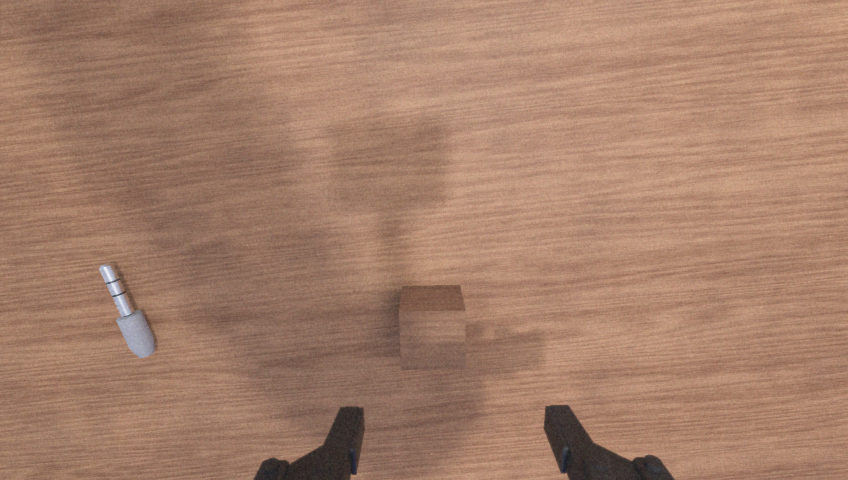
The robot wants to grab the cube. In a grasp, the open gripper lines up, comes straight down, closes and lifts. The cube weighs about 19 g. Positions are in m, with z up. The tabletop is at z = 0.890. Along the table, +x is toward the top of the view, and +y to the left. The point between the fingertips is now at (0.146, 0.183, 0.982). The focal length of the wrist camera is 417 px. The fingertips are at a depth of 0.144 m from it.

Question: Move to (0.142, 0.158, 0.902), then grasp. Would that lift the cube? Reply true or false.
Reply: false

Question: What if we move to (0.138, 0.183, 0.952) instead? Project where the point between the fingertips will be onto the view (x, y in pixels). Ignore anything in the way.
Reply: (448, 384)

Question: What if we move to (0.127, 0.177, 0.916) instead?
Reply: (455, 361)

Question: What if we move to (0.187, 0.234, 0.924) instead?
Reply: (331, 254)

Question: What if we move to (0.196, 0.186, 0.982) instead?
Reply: (447, 282)

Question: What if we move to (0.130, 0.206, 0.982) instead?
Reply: (387, 456)
